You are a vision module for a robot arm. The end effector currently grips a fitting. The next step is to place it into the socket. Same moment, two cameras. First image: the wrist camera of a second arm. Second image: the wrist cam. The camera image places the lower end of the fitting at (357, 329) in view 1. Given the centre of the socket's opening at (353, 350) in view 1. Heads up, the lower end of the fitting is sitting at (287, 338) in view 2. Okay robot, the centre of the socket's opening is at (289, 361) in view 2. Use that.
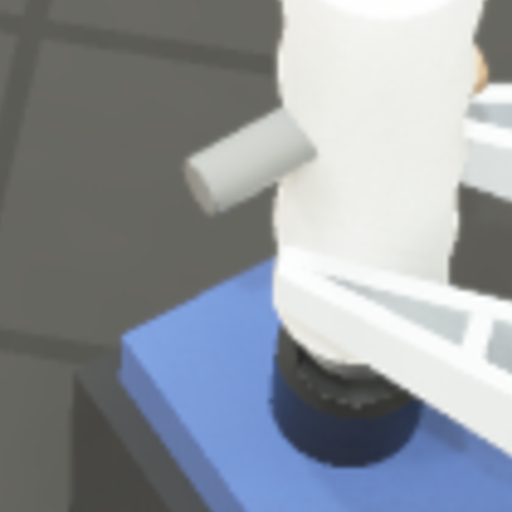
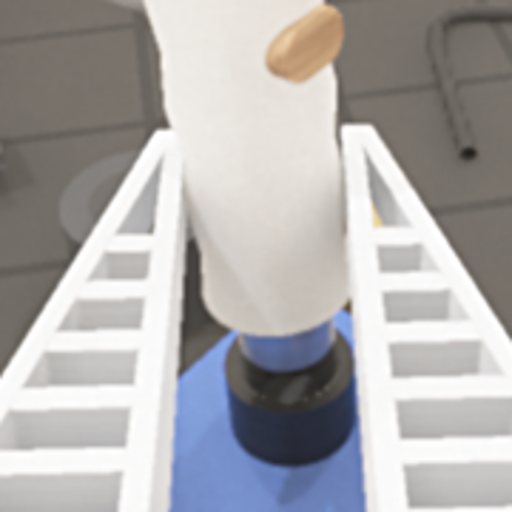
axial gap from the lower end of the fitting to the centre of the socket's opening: 4 mm
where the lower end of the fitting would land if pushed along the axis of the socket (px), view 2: (289, 361)
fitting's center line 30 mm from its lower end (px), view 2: (250, 96)
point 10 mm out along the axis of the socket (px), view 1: (363, 291)
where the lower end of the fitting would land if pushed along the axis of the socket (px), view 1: (353, 350)
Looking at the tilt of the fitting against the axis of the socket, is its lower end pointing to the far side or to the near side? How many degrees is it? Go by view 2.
near side, 2°
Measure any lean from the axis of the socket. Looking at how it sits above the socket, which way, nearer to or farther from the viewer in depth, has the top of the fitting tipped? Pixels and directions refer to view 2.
Away from the viewer
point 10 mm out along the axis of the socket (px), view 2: (284, 293)
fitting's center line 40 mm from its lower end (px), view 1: (375, 80)
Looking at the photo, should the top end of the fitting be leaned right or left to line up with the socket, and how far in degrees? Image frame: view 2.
Right, 3°
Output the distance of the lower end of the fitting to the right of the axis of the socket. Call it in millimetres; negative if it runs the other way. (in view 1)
0
